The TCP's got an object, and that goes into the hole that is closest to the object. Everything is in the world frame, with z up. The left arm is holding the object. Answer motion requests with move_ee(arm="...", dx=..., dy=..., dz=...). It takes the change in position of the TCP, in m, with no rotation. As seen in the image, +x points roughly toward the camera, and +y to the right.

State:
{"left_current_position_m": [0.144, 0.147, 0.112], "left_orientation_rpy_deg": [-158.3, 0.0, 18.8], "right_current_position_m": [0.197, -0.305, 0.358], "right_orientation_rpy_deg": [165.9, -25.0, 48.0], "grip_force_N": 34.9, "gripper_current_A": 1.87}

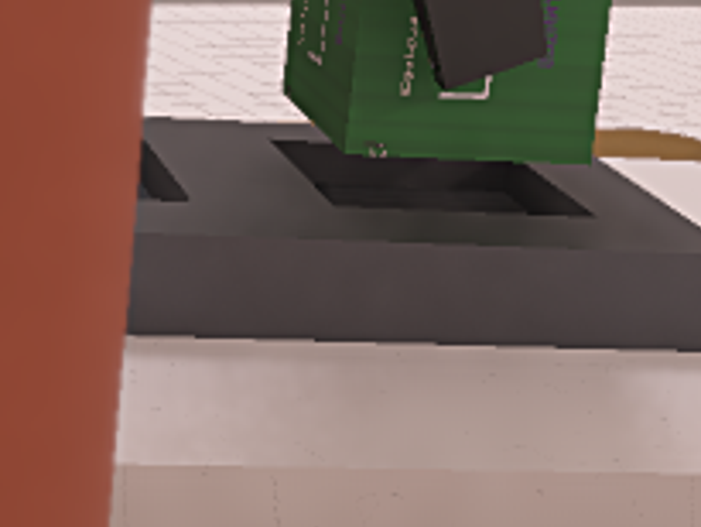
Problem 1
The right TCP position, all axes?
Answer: [0.197, -0.305, 0.358]
